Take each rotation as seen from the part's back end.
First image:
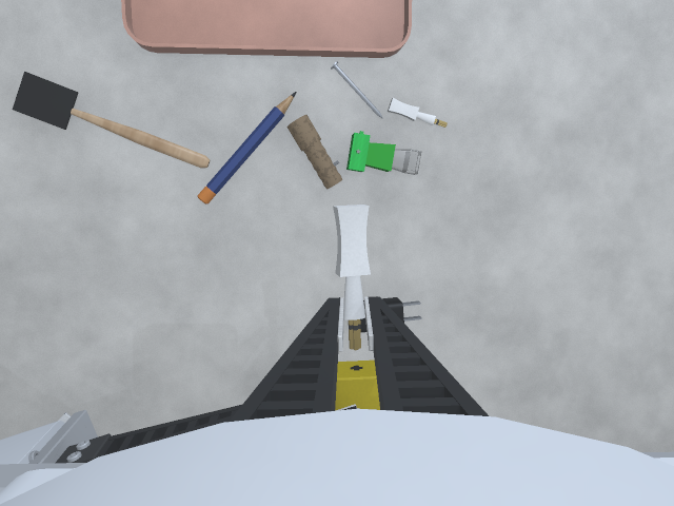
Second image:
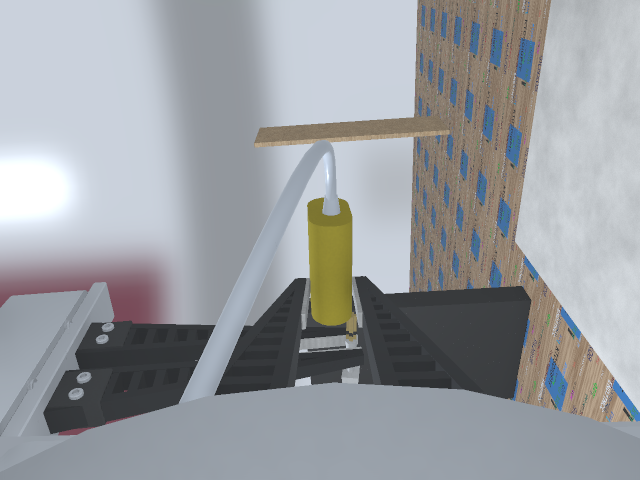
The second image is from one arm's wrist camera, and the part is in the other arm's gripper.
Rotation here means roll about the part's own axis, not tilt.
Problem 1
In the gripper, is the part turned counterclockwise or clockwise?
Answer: counterclockwise
